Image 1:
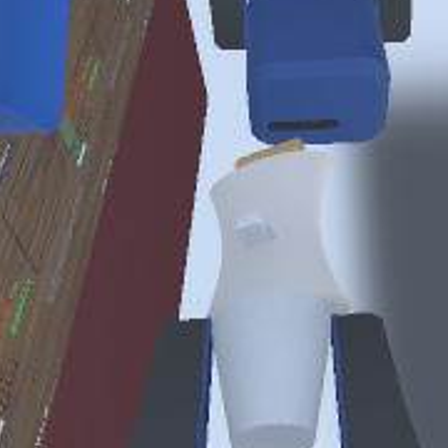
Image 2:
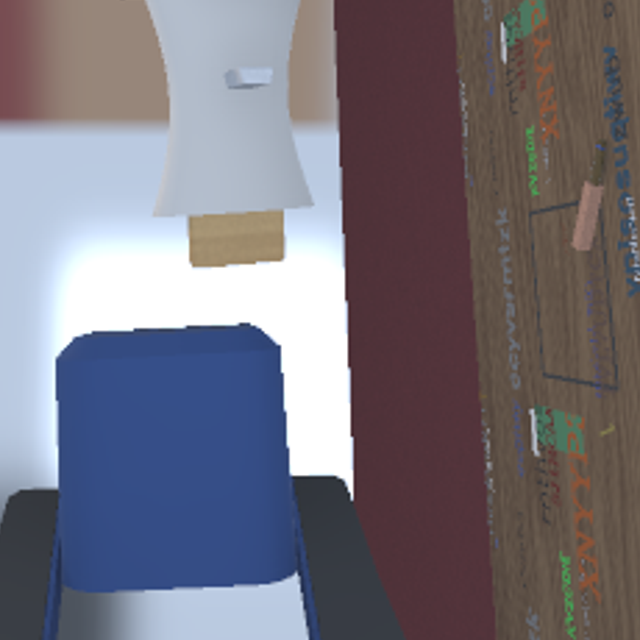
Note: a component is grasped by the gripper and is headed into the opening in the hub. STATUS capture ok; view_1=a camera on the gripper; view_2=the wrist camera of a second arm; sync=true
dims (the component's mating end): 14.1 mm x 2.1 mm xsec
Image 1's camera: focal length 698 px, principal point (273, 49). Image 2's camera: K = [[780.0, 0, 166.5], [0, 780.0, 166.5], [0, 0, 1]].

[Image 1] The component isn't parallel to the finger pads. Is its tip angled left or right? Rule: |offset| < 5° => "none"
none
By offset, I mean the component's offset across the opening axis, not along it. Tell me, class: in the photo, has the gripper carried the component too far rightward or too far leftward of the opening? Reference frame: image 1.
It has carried it too far leftward.
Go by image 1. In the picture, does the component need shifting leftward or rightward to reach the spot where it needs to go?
It needs shifting rightward.
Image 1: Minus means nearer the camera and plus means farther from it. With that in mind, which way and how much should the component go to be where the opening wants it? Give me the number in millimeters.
+2.0 mm
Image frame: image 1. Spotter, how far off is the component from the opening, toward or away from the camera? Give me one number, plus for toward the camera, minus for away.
+2.0 mm
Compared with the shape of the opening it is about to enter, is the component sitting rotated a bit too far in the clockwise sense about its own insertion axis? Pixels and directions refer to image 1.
No
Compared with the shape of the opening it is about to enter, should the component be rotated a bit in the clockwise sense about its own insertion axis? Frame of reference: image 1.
Yes
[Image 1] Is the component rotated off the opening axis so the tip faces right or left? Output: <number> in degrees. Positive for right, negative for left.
0
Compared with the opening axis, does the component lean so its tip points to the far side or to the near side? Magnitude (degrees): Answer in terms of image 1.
Far side, 8°
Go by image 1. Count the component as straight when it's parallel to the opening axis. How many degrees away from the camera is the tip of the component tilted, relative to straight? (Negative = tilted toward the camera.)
8°
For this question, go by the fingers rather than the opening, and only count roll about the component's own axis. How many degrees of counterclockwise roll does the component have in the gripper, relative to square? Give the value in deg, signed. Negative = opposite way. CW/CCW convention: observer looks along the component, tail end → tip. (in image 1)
21
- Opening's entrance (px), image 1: (303, 125)
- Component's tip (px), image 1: (269, 152)
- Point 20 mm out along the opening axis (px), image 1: (309, 207)
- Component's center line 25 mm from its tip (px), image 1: (270, 254)
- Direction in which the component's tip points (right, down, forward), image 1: [-0.01, -0.54, 0.84]
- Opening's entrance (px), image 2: (191, 327)
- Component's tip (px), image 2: (238, 264)
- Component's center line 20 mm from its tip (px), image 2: (231, 118)
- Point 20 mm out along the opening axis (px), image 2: (183, 183)
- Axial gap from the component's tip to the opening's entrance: 8.2 mm
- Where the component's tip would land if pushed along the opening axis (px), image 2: (243, 325)
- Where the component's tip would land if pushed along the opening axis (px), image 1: (268, 120)
